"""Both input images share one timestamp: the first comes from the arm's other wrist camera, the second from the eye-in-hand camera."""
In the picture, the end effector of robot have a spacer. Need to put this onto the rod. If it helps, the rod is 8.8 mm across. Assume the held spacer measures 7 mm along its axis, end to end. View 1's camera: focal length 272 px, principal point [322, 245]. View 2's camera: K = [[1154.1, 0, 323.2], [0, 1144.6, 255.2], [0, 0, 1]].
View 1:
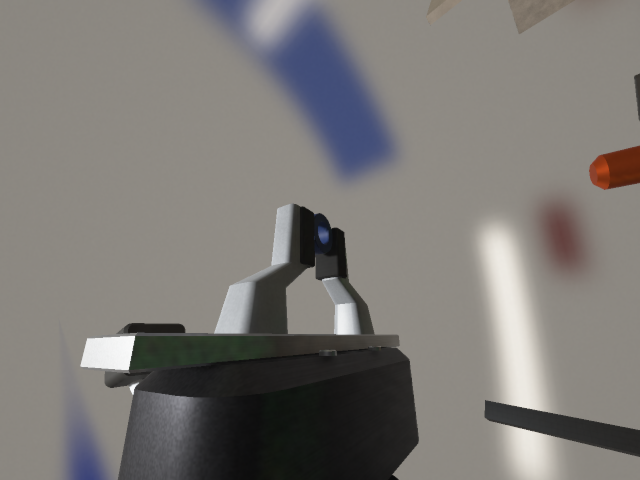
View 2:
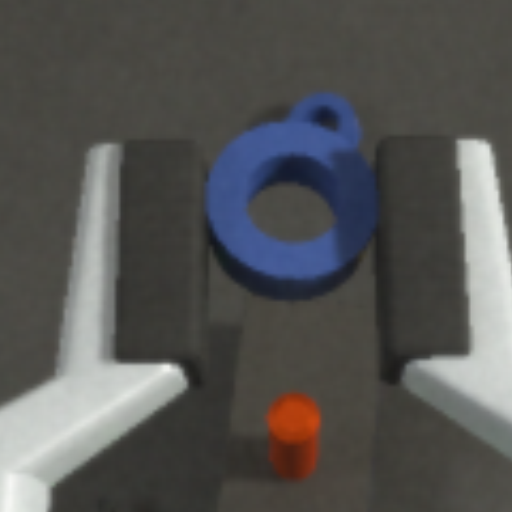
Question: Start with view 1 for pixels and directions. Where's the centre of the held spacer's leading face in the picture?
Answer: [323, 233]
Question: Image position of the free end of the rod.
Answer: [593, 174]
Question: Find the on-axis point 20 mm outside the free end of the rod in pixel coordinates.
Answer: [499, 194]
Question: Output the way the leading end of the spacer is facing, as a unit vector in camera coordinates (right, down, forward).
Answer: [0.87, -0.14, -0.46]
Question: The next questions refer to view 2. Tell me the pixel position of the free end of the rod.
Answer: [293, 415]
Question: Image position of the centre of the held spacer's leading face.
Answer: [288, 225]
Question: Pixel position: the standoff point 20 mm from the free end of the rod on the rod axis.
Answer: [292, 383]
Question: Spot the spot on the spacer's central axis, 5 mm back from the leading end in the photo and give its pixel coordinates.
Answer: [291, 206]
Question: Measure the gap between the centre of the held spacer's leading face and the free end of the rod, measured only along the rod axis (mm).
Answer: 81.2 mm
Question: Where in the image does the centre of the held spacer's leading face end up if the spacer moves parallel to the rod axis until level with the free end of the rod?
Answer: [292, 415]
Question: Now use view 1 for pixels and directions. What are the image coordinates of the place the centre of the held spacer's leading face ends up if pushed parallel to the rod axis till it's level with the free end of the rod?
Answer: [593, 175]
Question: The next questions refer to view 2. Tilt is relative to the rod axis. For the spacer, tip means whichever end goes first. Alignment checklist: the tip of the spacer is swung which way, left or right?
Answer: left
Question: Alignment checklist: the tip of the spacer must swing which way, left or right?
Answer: right
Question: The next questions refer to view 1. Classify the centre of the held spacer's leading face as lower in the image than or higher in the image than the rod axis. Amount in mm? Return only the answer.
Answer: lower, 0.1 mm
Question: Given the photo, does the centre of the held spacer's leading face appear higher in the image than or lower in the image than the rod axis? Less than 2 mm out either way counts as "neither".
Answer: neither
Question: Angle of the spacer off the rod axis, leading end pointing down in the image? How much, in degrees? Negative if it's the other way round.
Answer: 1.3
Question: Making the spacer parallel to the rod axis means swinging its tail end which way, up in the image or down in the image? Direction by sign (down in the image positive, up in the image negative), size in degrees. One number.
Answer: 1.3
